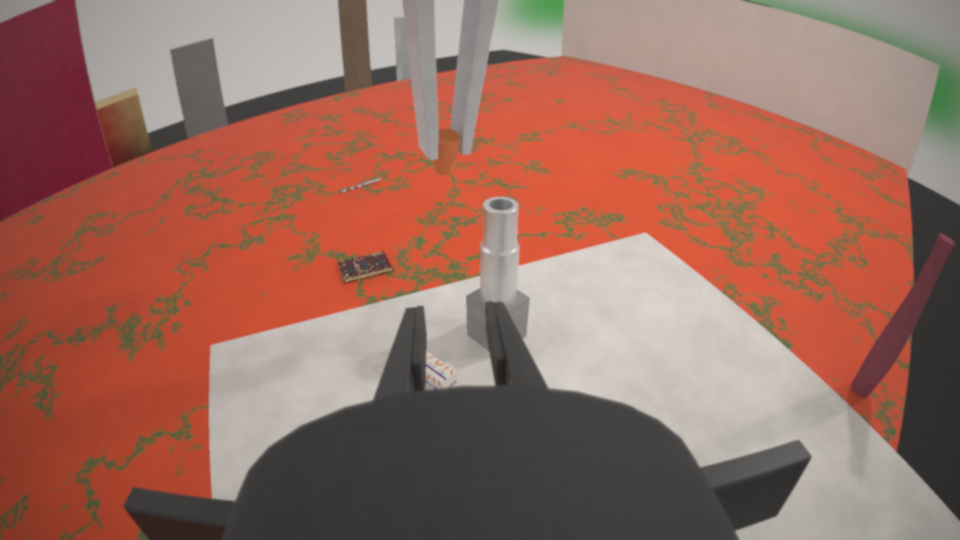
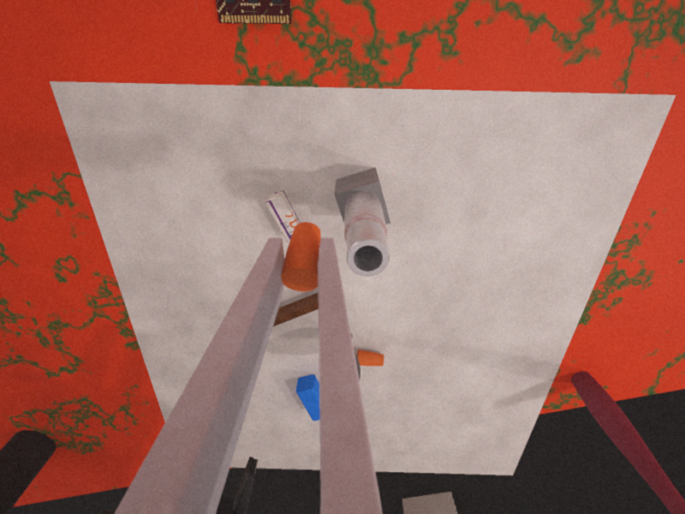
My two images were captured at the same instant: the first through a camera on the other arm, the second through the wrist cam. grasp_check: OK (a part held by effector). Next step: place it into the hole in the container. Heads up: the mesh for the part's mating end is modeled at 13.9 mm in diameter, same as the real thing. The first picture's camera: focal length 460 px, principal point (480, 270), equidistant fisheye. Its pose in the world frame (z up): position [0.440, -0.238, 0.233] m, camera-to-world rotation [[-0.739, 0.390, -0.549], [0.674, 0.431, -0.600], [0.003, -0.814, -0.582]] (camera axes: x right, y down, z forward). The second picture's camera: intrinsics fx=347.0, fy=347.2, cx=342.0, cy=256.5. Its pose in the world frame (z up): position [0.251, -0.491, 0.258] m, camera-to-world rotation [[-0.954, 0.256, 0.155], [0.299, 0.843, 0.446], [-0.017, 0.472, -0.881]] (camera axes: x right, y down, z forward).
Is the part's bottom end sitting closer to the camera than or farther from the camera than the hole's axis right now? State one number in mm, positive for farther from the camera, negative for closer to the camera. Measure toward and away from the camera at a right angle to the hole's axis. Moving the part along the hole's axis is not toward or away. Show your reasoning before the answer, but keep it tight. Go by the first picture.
The first picture: tip at (443, 168), hole at (500, 204)
The second picture: tip at (307, 231), hole at (368, 258)
Let g be the gap along the axis, d the offset away from the first picture's camera, and s the offset to the right in the first picture
s ≈ -34.1 mm
In the first picture it looks 20.4 mm out along the axis: 0.89 g + 0.46 d + 0.03 s = 20.4
In the second picture it looks -13.8 mm out along the axis: 0.48 g - 0.75 d + 0.45 s = -13.8
Solving: g = 18.9 mm, d = 10.0 mm
=> 10.0
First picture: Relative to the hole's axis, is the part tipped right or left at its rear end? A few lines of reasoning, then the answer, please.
Tip at (443, 168)
20 mm back along its center line: (446, 143)
If it were straight, that would be at (442, 137)
The difference has a component of 4.6 px right
At about 1.76 px/mm, that's 4.6 / 1.76 = 2.6 mm
Its rear end leans asin(2.6 / 20) = 7° that way, so its tip points left
=> Right
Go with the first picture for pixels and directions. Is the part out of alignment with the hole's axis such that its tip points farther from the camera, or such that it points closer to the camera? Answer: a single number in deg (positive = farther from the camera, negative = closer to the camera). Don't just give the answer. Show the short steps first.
If it were straight, the part would be seen about 67° from end-on
It's seen about 46° from end-on
Its rear end leans 67 - 46 = 21° closer to the camera, so its tip points farther from the camera
=> 21
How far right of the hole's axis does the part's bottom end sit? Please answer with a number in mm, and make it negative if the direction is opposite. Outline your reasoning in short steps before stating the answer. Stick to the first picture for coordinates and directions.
Tip at (443, 168), hole at (500, 204)
Gap along the axis ≈ 19.1 mm
Pushed straight in, it lands at (444, 197)
Its miss has a component of 56.6 px left
Scale that way ≈ 1.66 px/mm
Offset = 56.6 / 1.66 = 34.1 mm
=> -34.1
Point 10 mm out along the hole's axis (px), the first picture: (501, 189)
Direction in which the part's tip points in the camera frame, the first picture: [-0.14, 0.55, 0.82]
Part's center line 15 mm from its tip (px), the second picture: (303, 259)
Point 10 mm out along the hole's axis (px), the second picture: (369, 268)
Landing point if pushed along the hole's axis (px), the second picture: (311, 215)
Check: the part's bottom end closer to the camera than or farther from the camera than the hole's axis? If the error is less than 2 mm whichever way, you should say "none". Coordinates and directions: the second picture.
Closer
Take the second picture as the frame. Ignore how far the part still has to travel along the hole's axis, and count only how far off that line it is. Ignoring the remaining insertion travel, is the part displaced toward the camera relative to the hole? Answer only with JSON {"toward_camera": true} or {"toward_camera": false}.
{"toward_camera": true}
